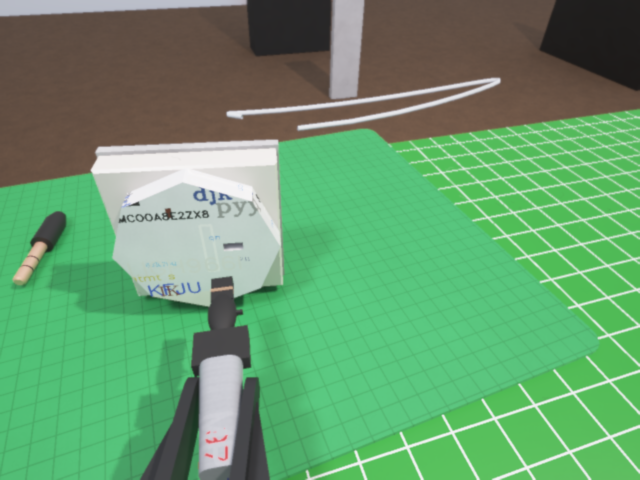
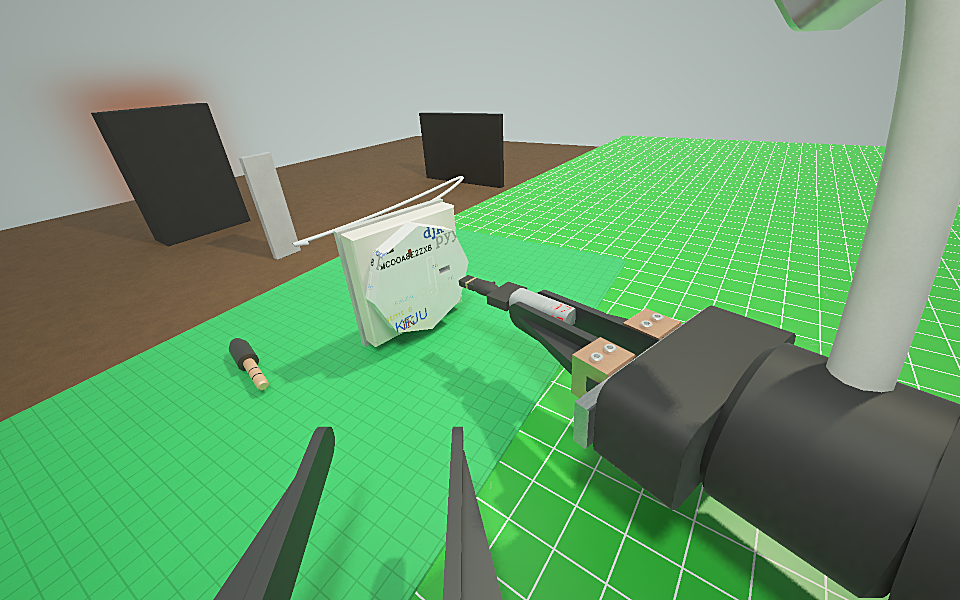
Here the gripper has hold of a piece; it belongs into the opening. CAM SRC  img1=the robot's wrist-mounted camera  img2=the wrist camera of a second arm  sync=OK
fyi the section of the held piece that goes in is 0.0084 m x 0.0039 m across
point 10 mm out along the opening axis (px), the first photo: [232, 261]
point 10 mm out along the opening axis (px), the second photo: [454, 274]
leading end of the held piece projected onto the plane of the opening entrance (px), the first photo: [225, 244]
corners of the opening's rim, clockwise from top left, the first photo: [222, 243], [242, 242], [243, 249], [223, 250]
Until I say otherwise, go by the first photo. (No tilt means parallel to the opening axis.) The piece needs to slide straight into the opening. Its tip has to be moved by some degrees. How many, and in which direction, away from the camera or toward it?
3 degrees, toward the camera.
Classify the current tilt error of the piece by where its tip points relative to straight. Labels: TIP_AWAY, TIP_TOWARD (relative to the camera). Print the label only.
TIP_AWAY
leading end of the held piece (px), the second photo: [463, 280]
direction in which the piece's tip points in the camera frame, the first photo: [-0.17, -0.59, 0.79]
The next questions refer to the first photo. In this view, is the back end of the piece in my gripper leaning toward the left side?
No
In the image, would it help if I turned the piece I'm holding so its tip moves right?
Yes
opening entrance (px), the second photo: [444, 269]
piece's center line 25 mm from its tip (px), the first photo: [222, 328]
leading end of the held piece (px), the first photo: [222, 280]
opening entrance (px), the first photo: [233, 246]
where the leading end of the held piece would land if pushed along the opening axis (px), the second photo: [440, 269]
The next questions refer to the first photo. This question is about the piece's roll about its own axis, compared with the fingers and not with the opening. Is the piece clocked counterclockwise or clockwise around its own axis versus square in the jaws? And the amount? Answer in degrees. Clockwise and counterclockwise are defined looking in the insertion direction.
2° counterclockwise
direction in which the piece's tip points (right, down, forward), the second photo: [-0.72, -0.27, 0.64]
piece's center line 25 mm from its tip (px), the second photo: [494, 291]
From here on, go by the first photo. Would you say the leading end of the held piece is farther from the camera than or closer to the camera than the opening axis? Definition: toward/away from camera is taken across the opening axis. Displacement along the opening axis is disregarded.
closer
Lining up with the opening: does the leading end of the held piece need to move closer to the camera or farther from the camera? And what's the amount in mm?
1 mm farther
